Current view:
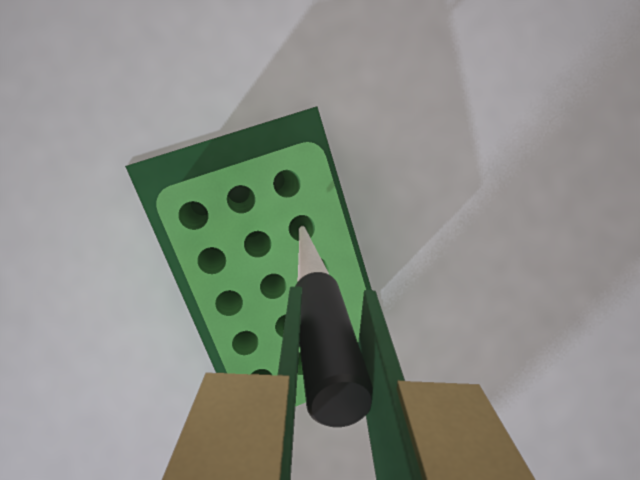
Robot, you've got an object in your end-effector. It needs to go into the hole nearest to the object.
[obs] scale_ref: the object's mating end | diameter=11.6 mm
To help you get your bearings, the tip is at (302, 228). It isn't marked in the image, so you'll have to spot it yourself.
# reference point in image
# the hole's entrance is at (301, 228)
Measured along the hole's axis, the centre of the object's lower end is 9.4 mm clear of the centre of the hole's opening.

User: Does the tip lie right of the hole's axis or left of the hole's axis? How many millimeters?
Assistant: Left, 2 mm

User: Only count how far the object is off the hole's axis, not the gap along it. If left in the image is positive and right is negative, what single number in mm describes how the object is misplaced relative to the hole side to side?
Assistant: +2 mm

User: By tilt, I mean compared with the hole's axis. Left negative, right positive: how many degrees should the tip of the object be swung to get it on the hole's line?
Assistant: -6°

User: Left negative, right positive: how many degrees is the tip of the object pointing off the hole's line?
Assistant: 6°

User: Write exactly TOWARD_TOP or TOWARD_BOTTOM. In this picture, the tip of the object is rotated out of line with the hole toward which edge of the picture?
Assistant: TOWARD_TOP

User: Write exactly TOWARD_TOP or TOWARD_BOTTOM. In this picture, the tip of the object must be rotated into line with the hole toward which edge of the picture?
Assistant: TOWARD_BOTTOM
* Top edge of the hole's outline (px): (301, 214)
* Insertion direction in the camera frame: [-0.22, -0.18, 0.96]
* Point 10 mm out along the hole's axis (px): (306, 231)
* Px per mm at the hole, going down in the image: 2.2
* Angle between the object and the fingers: 7°
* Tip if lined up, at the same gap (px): (305, 231)
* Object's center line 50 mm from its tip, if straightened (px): (332, 254)
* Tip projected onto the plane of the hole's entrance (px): (298, 225)
